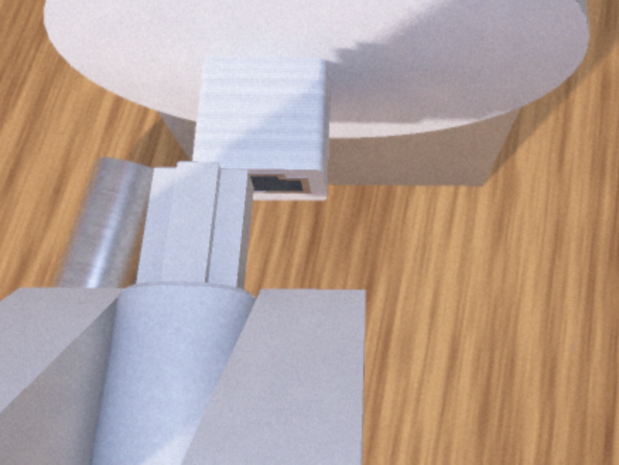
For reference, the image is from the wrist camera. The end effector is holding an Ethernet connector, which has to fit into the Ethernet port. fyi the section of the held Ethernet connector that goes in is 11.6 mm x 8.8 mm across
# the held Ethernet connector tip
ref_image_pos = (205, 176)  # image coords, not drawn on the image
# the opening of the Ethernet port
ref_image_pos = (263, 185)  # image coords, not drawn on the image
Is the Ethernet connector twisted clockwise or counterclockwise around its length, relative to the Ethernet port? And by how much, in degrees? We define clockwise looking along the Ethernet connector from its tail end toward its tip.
0 degrees
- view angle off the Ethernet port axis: 75 degrees
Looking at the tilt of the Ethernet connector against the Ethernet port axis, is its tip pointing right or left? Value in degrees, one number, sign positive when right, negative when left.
+1
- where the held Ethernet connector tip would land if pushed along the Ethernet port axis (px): (209, 136)
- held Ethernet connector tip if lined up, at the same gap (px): (260, 219)
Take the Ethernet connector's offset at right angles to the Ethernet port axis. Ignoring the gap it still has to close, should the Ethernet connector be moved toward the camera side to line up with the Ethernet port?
No
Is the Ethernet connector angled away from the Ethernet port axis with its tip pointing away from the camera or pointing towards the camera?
away
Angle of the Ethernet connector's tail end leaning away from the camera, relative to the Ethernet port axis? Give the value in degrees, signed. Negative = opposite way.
-5
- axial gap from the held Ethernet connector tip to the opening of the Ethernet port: 5.4 mm
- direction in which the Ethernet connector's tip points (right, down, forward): [0.01, -0.87, 0.50]
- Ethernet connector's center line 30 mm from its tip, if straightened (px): (180, 435)
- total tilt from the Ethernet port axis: 5 degrees
